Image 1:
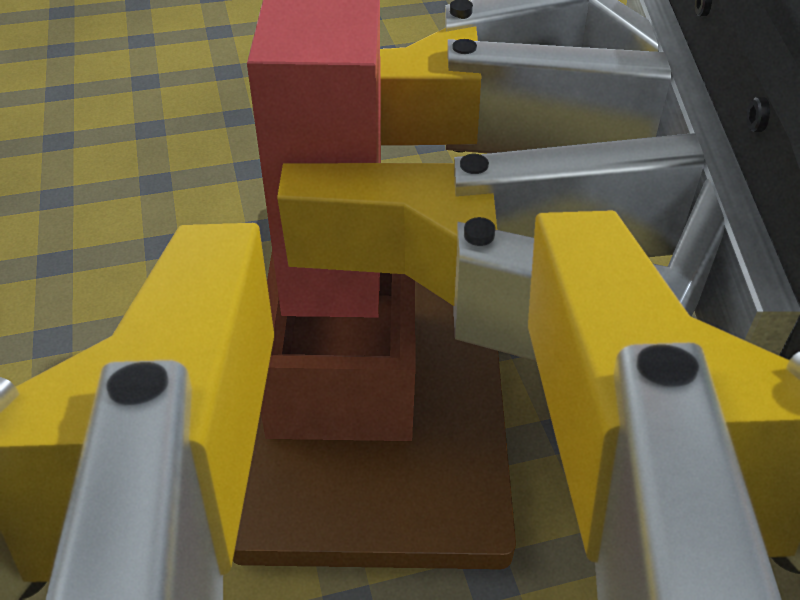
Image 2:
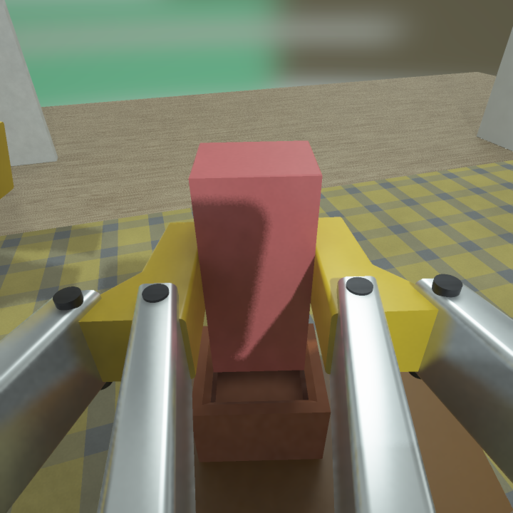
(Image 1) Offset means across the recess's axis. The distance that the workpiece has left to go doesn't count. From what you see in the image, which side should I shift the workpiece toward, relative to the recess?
The right
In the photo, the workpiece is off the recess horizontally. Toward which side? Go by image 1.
The left side
